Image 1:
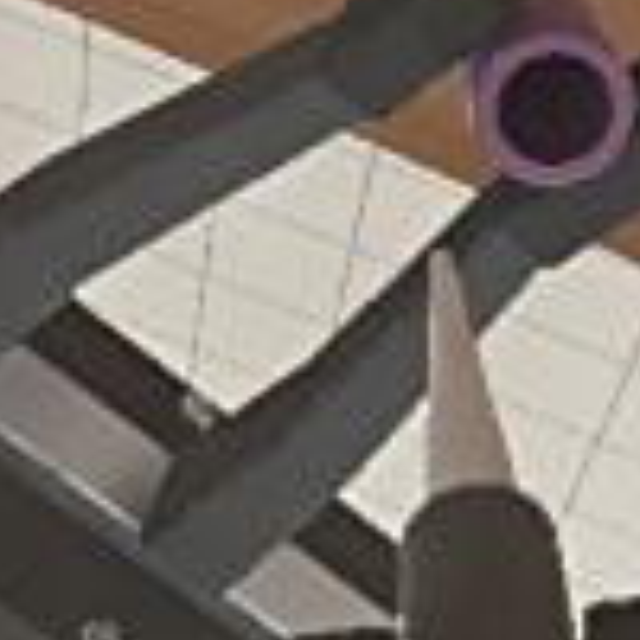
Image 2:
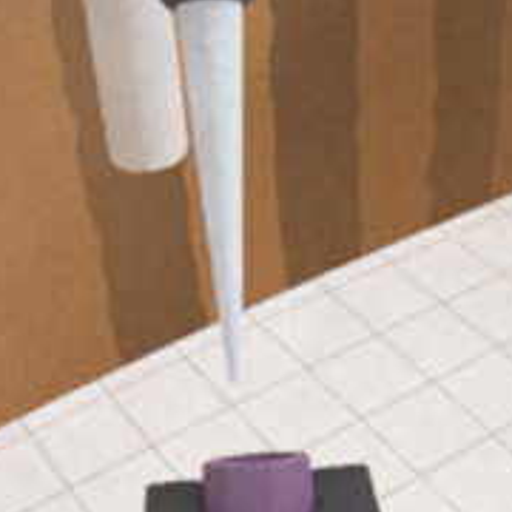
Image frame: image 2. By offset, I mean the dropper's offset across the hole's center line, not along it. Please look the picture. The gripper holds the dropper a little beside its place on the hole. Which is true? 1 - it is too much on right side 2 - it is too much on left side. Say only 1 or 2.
2

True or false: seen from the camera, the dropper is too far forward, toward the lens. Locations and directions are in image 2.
True

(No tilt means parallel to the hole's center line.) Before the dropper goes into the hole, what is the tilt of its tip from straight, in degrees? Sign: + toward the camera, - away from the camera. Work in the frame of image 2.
-5°
